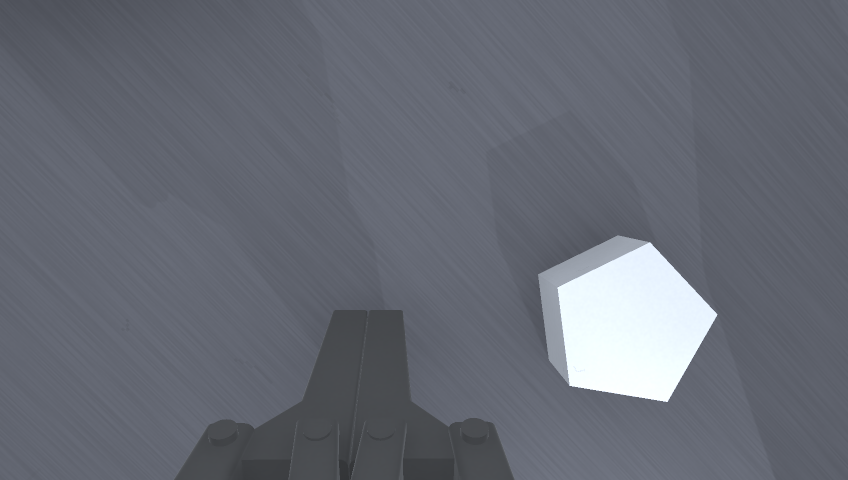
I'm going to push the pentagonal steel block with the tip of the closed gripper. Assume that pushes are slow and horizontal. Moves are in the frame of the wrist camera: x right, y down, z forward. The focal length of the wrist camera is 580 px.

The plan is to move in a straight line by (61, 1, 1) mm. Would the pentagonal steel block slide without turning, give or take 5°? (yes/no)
no

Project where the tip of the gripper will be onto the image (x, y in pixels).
(624, 351)

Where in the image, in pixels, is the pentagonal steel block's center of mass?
(616, 317)

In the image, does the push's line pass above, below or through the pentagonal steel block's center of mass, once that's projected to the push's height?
Below it

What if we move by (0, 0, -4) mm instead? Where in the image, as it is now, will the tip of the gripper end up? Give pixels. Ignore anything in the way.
(367, 352)
